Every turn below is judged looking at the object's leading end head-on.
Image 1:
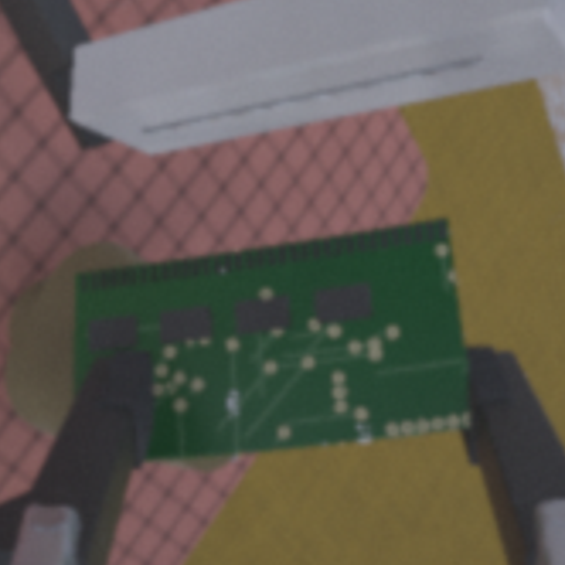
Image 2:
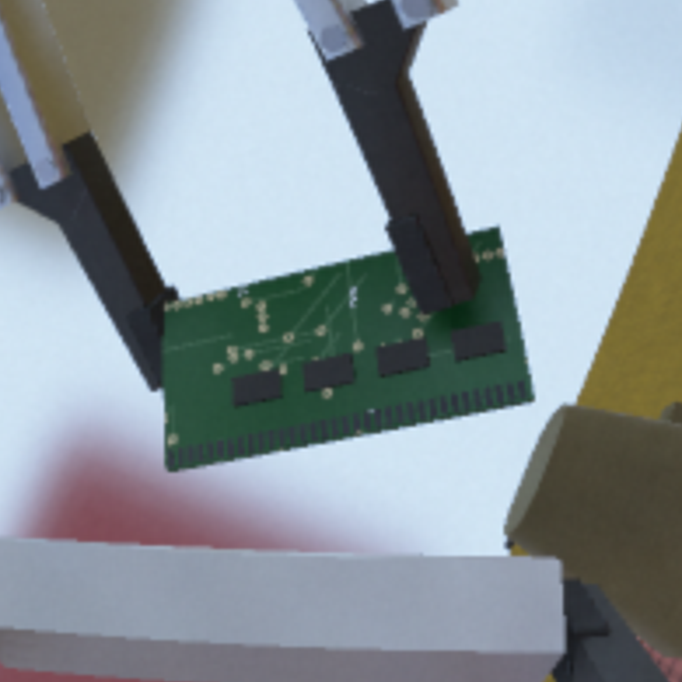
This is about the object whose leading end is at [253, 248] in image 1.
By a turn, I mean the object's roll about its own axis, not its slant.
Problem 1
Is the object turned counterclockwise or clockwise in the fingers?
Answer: clockwise
